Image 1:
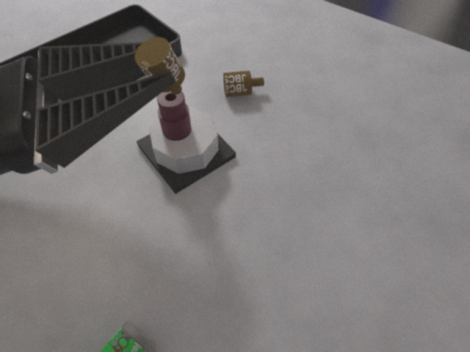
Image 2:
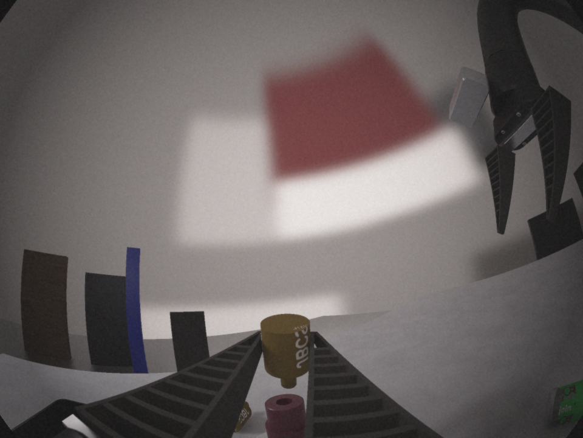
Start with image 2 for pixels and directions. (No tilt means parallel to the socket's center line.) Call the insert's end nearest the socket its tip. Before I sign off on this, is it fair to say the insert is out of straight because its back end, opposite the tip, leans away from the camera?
No
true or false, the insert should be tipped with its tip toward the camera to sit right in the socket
true
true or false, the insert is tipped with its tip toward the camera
false
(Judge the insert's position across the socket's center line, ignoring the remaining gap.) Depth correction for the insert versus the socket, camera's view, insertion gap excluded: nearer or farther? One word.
nearer
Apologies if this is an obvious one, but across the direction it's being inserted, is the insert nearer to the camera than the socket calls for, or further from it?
further
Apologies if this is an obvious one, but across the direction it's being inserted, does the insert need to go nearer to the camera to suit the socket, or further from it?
nearer
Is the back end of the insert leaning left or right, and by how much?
Right, 3°
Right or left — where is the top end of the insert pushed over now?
It is pushed over to the right.
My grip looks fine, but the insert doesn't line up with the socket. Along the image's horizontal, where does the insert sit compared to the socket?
To the right of it.
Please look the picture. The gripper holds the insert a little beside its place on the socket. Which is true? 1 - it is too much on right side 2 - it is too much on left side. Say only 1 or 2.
1
